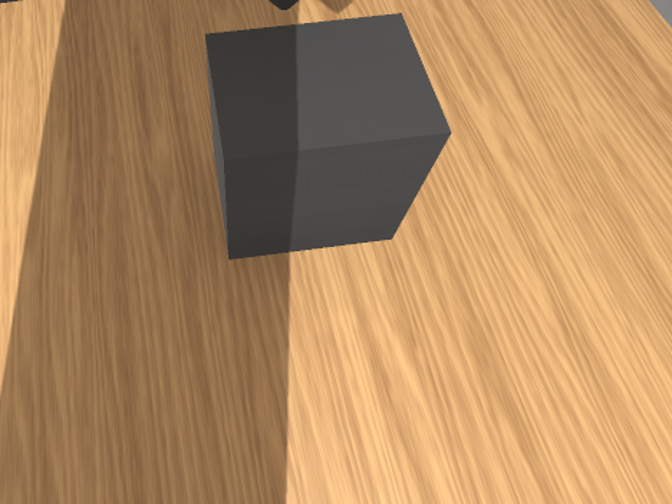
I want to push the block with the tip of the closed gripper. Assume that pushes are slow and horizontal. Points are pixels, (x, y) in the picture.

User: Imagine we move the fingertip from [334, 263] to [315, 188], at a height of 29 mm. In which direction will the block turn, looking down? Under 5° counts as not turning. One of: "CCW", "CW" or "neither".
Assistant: neither
